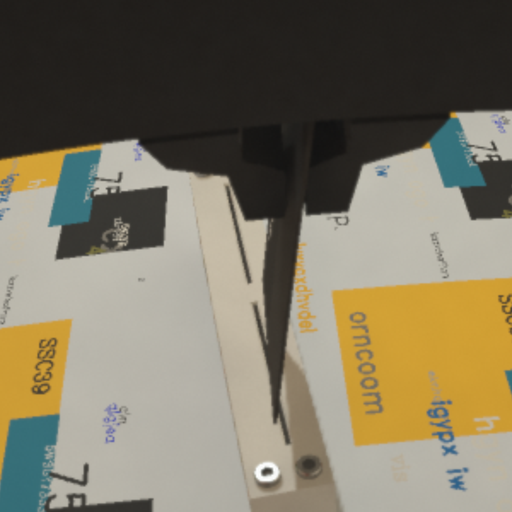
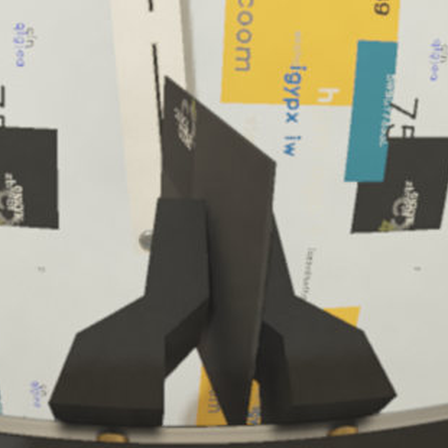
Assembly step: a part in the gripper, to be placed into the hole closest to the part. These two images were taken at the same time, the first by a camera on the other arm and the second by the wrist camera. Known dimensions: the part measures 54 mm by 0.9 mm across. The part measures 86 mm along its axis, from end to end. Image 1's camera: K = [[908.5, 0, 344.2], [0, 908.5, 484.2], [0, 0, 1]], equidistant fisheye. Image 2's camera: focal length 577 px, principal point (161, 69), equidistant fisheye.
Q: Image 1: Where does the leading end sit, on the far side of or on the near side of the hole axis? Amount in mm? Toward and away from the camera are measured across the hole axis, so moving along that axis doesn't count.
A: near side, 7 mm
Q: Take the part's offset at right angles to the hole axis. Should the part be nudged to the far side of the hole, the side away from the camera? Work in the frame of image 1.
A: Yes
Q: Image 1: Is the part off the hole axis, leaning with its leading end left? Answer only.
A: yes
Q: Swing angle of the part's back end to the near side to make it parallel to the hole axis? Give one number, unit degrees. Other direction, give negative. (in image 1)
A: 1
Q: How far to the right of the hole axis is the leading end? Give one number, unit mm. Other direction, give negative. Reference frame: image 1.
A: 0
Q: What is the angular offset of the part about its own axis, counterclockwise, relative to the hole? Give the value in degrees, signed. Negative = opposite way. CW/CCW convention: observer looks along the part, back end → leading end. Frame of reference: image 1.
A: -6
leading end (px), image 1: (268, 346)
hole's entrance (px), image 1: (270, 367)
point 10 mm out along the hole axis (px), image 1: (267, 341)
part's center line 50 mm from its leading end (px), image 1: (287, 177)
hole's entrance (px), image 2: (161, 131)
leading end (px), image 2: (162, 167)
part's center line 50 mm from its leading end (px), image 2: (202, 237)
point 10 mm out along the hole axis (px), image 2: (161, 140)
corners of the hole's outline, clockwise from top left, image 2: (152, 48), (156, 47), (169, 208), (165, 209)
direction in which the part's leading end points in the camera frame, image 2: [-0.17, -0.13, 0.98]
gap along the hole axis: 15 mm
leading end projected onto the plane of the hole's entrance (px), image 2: (161, 152)
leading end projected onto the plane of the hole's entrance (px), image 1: (273, 386)
